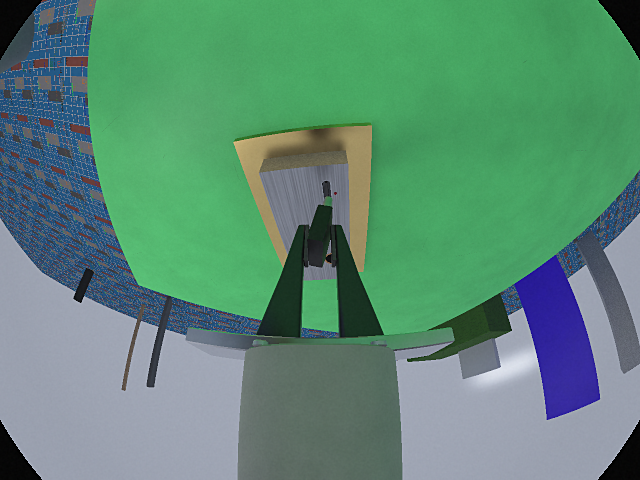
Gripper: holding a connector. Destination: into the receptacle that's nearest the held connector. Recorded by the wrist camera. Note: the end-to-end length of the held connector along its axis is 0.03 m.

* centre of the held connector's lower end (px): (328, 210)
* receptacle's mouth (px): (327, 193)
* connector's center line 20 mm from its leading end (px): (320, 237)
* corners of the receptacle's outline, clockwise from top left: (321, 181), (329, 180), (332, 205), (324, 206)
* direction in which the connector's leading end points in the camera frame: [0.22, -0.77, 0.60]
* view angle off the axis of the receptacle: 39 degrees
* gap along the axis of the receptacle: 23.0 mm
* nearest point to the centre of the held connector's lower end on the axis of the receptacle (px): (328, 219)
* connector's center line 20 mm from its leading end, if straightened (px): (329, 237)
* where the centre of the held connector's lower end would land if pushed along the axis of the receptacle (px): (327, 185)
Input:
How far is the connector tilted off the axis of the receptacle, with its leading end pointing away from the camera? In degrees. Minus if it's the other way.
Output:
-1
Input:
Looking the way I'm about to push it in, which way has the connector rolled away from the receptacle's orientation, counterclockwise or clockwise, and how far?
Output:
Clockwise, 6°.
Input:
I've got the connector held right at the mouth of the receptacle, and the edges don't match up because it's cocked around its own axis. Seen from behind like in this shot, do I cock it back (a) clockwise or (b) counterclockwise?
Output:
b
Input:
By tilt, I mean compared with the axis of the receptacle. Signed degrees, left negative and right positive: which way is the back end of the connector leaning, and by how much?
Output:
-13°
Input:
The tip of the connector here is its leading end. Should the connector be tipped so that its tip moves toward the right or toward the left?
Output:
Its tip should move toward the left.
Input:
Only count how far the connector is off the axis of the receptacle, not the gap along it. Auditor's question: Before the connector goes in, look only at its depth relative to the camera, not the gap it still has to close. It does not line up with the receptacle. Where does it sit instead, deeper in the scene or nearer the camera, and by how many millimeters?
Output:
Nearer the camera, 7.1 mm
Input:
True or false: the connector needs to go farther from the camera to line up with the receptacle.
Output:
True
